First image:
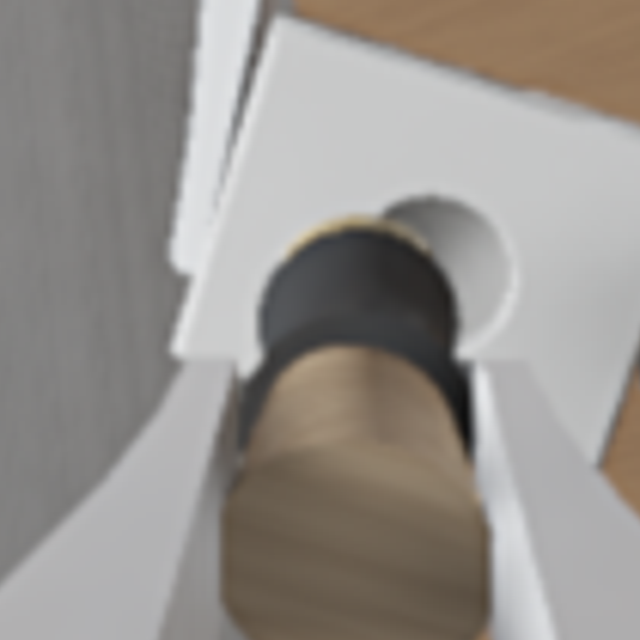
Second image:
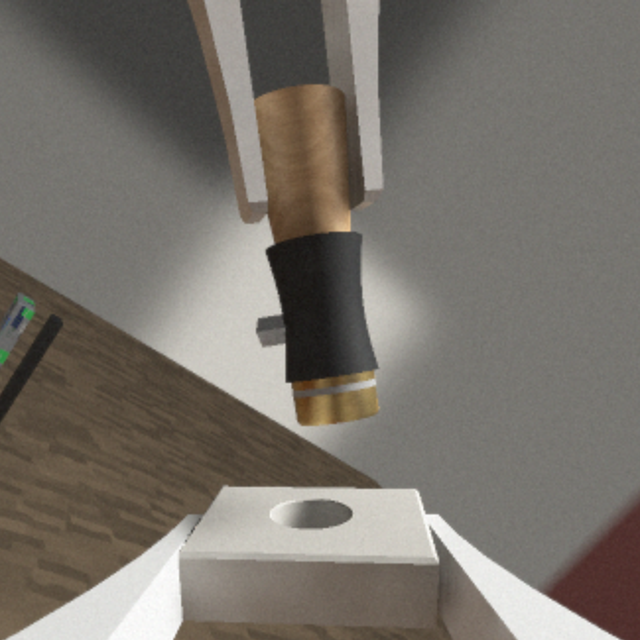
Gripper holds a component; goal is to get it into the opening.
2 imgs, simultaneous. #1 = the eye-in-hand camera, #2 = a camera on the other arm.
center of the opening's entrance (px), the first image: (432, 276)
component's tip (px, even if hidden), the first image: (358, 296)
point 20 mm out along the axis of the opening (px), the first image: (419, 304)
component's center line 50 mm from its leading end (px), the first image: (357, 479)
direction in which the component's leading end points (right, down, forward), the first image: [0.02, -0.25, 0.97]
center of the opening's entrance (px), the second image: (311, 512)
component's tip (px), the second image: (338, 418)
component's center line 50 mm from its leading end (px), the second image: (305, 188)
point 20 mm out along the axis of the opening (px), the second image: (310, 433)
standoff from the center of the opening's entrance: 23.4 mm
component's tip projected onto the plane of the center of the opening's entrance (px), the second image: (337, 512)
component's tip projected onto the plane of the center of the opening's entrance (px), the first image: (380, 264)
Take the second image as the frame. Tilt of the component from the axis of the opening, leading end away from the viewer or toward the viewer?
toward
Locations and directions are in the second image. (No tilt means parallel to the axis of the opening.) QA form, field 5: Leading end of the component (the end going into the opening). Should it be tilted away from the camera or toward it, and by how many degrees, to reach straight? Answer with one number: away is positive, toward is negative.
6°
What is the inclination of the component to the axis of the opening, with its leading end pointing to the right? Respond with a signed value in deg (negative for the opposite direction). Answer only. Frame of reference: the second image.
8
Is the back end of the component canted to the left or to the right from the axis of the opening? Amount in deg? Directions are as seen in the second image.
left, 8°
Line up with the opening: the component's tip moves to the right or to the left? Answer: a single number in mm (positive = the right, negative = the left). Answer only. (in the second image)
-6.5
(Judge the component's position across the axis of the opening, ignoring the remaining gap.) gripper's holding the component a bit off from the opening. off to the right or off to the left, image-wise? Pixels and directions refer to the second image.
to the right
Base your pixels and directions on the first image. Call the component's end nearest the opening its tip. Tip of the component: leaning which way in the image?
Left
